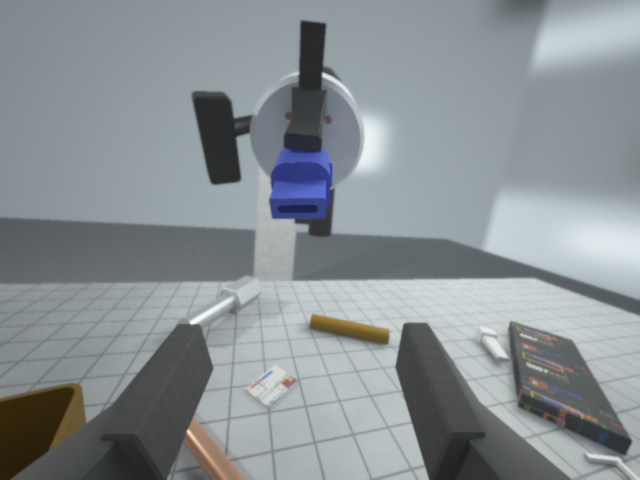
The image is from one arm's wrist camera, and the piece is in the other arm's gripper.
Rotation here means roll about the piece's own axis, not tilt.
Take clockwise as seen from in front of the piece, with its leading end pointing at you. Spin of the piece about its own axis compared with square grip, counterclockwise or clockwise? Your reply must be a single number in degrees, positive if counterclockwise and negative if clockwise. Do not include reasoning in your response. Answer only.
6
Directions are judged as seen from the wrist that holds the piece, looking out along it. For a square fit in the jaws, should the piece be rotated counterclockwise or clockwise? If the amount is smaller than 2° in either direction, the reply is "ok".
Counterclockwise
